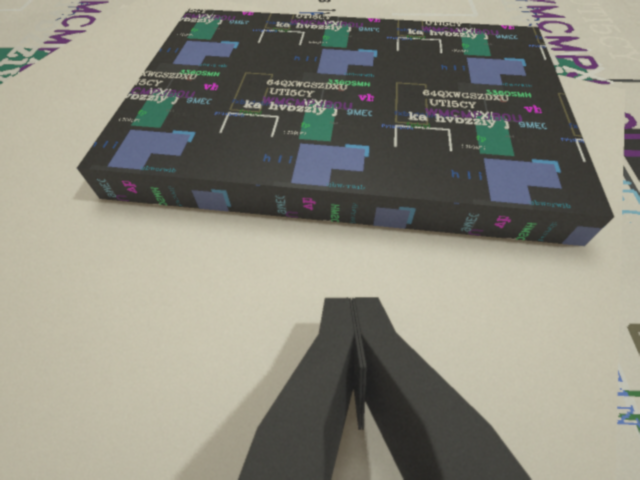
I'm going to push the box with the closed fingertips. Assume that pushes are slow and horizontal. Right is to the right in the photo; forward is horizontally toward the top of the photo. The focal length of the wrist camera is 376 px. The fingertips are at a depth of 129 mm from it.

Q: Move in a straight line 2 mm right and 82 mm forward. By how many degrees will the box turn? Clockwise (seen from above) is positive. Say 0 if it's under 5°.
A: 0
